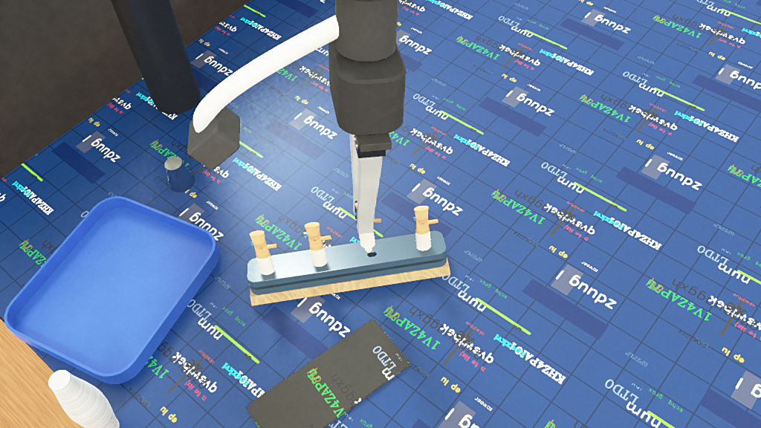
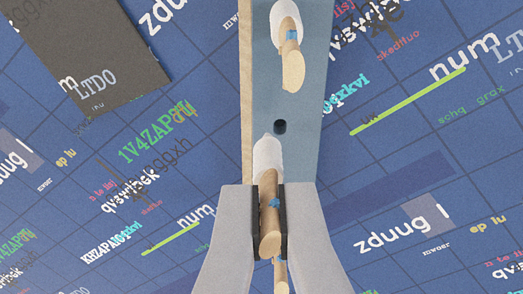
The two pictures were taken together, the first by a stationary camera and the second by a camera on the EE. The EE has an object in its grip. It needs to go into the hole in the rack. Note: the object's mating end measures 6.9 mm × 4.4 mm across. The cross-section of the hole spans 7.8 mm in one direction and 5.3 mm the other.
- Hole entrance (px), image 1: [371, 254]
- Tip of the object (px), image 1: [369, 251]
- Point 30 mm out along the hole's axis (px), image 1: [368, 230]
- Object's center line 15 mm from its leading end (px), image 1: [367, 239]
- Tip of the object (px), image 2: [266, 135]
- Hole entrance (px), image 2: [280, 127]
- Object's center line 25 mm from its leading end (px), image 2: [268, 174]
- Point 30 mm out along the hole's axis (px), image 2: [283, 171]
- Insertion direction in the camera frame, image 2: [-0.01, -0.57, 0.82]
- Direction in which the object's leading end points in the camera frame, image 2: [-0.01, -0.57, 0.82]
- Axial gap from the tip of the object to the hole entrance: 9.8 mm
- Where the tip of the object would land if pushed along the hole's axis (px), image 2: [266, 122]
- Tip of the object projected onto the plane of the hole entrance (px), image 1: [370, 259]

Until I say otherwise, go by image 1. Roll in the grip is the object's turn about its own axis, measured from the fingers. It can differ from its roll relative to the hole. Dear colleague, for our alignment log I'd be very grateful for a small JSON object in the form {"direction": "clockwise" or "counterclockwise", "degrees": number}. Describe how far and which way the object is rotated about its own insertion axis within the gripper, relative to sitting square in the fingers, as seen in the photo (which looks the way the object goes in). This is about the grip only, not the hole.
{"direction": "clockwise", "degrees": 18.7}

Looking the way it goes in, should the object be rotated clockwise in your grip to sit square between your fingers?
No

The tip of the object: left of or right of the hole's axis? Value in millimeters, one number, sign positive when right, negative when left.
-2.2

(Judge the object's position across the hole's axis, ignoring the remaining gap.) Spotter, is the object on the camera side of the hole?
Yes

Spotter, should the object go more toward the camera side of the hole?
No

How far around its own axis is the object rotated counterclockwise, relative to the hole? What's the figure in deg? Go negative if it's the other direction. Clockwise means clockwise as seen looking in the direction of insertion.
-16.3

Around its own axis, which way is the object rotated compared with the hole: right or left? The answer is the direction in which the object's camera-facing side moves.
Left
